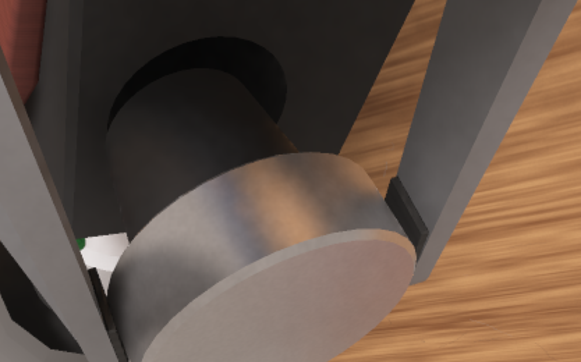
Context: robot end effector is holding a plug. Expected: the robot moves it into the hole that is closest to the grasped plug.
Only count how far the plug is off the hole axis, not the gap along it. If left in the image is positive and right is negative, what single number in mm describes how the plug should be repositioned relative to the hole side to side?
-4 mm
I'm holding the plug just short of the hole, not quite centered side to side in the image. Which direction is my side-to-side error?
Leftward.
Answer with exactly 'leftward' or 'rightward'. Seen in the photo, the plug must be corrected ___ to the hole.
rightward
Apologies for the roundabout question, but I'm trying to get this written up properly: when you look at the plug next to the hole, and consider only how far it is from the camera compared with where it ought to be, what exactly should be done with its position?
Move it farther from the camera
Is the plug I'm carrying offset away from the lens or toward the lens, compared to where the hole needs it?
It's offset toward the lens.
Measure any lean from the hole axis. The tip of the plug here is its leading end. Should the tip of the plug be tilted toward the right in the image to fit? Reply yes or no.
yes
